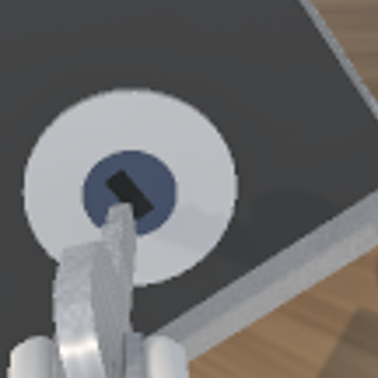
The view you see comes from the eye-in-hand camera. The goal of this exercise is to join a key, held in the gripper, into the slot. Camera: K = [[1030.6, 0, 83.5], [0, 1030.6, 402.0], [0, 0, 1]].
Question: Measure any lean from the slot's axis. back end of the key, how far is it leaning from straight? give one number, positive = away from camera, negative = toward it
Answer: -6.1°
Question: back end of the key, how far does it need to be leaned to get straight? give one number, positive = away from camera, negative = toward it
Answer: +6.1°
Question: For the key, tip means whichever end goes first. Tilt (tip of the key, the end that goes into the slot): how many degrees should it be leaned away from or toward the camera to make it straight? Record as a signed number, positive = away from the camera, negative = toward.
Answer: -6.1°
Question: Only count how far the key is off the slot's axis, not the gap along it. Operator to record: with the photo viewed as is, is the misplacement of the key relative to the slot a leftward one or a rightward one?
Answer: Leftward
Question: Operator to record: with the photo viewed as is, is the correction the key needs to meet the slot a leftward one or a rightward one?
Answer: Rightward
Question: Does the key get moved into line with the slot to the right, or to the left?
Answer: right
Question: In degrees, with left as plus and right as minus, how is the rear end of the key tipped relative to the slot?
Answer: +3.9°
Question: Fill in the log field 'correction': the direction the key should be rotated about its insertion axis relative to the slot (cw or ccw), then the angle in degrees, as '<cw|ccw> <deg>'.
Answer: ccw 23.0
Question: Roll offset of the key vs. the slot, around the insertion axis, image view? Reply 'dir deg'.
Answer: cw 23.0
